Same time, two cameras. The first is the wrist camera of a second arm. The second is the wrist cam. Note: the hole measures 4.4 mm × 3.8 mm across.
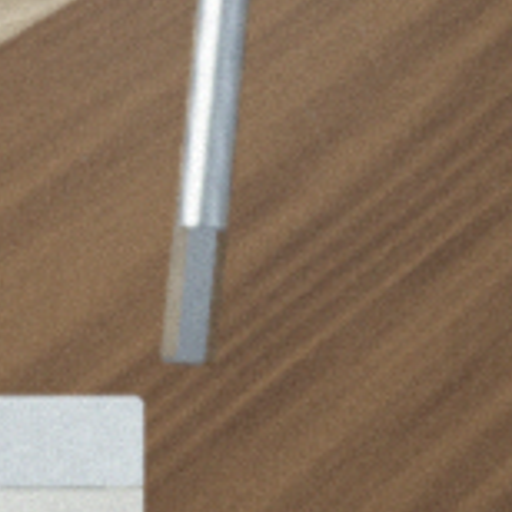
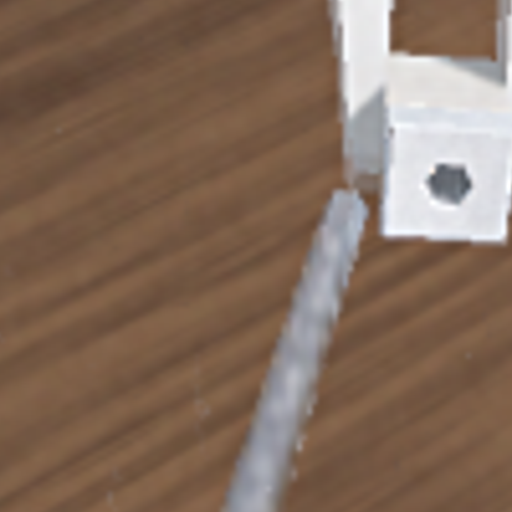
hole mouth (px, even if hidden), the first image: (56, 400)
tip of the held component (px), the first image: (187, 364)
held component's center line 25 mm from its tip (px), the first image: (220, 33)
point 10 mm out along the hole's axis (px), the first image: (57, 260)
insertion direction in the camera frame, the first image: [0.01, 0.99, -0.12]
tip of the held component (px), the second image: (346, 208)
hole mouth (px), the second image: (448, 185)
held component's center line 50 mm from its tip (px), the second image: (274, 439)
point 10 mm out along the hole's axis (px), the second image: (453, 222)
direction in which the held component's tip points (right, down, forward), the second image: [0.13, -0.44, 0.89]
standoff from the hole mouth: 2.6 mm
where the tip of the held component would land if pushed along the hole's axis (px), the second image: (345, 198)
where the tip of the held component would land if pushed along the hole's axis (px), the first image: (188, 400)
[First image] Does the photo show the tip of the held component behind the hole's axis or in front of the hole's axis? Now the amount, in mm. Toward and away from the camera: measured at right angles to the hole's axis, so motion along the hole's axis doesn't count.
behind, 2.0 mm
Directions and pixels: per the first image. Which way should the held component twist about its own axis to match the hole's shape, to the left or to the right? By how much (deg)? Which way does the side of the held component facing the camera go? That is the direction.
Can't tell exactly from this view: somewhere between 23° left and 5° right. I'd look again from closer, or from another side.
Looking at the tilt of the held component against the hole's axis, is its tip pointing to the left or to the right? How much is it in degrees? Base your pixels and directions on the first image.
left, 6°
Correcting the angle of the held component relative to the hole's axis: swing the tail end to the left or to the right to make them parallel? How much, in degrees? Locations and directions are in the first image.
left, 6°
